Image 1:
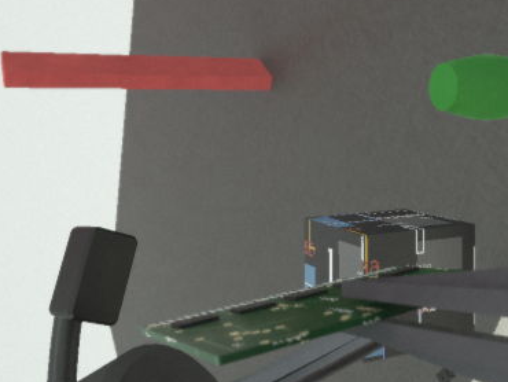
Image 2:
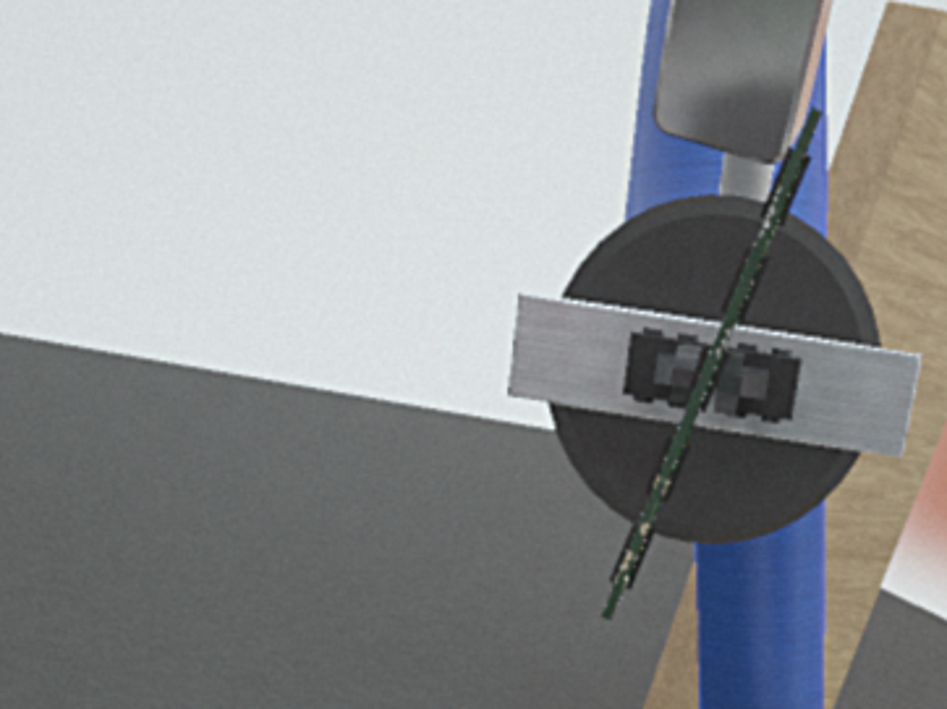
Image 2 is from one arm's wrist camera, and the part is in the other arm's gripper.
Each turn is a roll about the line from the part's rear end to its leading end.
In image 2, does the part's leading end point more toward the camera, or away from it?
toward
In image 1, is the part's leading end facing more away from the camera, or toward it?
away
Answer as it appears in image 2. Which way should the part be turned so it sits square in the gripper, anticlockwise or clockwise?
anticlockwise
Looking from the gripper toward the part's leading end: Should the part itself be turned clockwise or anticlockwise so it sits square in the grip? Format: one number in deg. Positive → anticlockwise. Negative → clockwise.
-14
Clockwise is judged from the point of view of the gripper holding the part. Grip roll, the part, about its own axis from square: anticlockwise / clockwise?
anticlockwise
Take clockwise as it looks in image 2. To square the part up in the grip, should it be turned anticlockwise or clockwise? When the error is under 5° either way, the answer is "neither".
anticlockwise
